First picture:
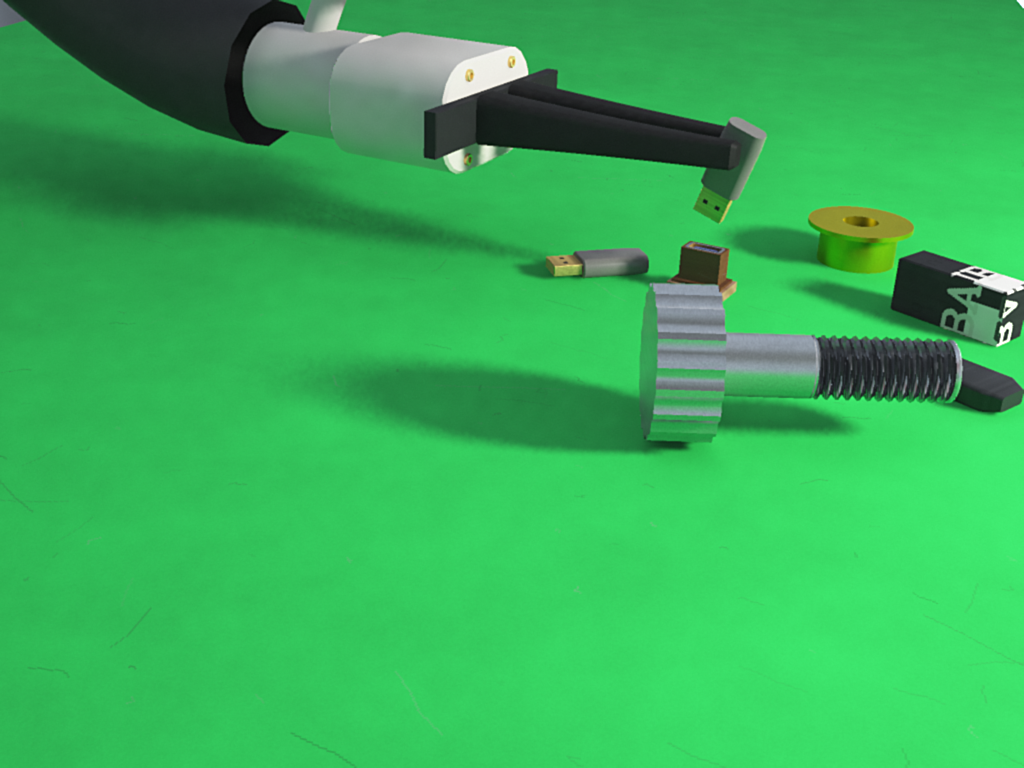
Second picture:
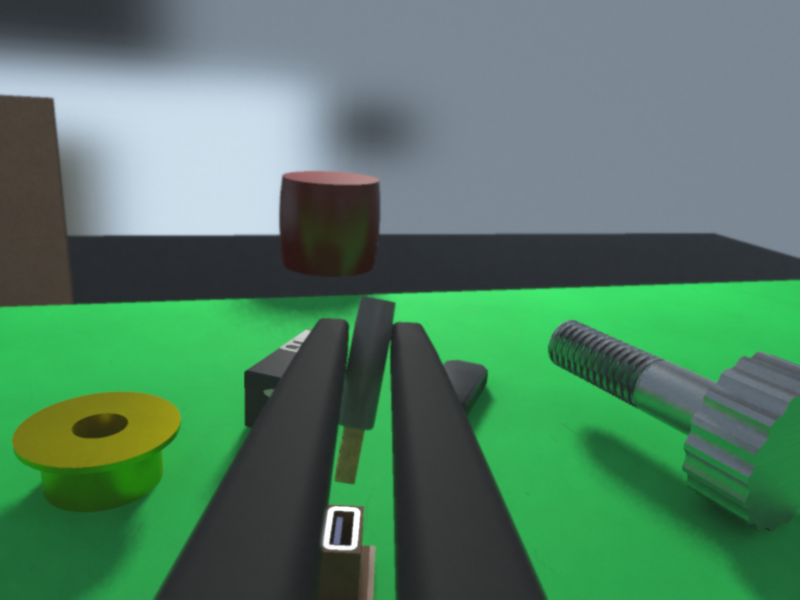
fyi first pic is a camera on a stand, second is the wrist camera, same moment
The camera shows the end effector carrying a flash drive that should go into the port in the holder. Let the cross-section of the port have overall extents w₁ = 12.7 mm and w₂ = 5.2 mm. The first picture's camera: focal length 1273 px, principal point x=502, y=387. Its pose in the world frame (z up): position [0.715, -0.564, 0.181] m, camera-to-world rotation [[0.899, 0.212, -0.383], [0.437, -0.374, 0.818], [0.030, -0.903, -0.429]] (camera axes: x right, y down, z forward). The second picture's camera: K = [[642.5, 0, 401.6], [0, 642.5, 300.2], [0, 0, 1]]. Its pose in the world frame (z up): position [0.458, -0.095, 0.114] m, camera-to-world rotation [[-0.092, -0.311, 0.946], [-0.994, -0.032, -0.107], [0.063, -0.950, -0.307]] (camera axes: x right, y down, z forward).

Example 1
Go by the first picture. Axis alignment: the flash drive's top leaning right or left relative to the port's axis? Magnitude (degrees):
16° right
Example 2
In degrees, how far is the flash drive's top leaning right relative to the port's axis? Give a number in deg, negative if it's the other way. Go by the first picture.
+16
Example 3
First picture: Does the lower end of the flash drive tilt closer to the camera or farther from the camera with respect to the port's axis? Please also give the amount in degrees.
15° farther
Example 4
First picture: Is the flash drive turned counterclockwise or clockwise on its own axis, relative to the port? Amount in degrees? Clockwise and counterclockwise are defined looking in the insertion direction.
1° counterclockwise
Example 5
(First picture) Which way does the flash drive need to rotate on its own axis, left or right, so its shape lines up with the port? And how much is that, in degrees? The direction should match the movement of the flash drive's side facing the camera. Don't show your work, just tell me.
1° left
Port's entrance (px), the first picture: x=705, y=247
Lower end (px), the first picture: x=708, y=214
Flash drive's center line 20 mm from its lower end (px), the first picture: x=727, y=172
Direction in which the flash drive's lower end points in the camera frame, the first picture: [-0.26, 0.71, 0.65]
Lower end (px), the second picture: x=344, y=476
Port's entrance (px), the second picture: x=342, y=527
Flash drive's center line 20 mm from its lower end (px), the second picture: x=361, y=388
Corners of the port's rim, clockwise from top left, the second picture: x=333, y=509, x=355, y=510, x=351, y=546, x=328, y=545
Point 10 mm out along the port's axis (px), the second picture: x=343, y=490
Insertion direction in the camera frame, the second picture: [-0.06, 0.95, 0.31]
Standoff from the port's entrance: 14 mm
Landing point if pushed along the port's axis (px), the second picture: x=342, y=528
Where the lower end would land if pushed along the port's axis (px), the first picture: x=704, y=247
